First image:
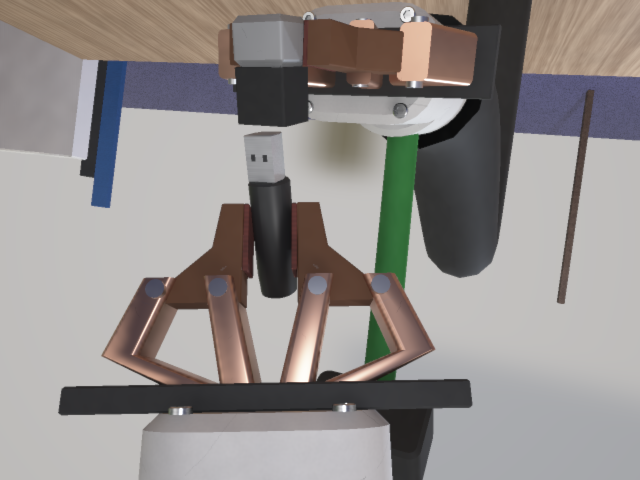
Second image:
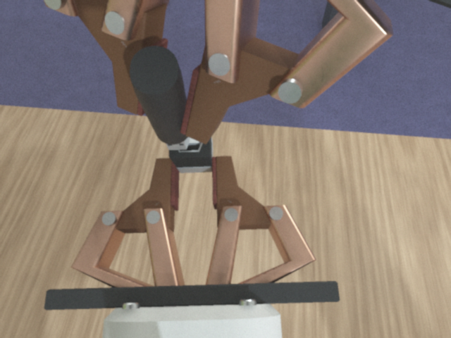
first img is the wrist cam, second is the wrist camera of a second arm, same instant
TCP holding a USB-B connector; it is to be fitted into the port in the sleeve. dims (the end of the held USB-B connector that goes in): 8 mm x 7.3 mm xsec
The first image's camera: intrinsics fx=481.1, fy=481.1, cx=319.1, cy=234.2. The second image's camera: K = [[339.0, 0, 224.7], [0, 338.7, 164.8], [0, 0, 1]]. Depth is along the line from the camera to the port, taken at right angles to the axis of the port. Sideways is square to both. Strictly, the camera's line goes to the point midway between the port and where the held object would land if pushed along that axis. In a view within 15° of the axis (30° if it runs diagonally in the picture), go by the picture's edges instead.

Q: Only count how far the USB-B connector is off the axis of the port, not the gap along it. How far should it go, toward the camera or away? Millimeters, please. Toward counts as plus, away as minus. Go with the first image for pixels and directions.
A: +2 mm
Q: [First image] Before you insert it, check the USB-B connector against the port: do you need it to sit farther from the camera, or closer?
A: Closer
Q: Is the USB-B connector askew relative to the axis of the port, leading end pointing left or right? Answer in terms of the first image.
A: Left
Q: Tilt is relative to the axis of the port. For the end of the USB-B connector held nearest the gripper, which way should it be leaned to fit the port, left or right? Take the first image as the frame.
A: left
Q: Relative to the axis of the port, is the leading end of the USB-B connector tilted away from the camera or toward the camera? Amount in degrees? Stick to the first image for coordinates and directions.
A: Away, 1°
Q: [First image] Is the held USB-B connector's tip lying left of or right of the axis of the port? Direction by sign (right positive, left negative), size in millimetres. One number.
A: -2
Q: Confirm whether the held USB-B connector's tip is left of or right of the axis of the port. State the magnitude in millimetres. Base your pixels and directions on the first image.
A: Left, 2 mm
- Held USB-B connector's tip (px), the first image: [264, 133]
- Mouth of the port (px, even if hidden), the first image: [274, 122]
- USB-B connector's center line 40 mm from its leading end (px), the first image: [278, 277]
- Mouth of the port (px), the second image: [189, 139]
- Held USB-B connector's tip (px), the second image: [177, 139]
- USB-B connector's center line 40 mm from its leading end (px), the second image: [157, 79]
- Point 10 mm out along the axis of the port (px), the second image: [184, 128]
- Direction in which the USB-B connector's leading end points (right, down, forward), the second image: [-0.03, 0.24, 0.97]
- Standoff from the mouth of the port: 3 mm
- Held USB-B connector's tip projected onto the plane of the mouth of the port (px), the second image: [178, 141]
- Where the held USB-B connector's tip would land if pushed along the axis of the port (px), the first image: [264, 121]
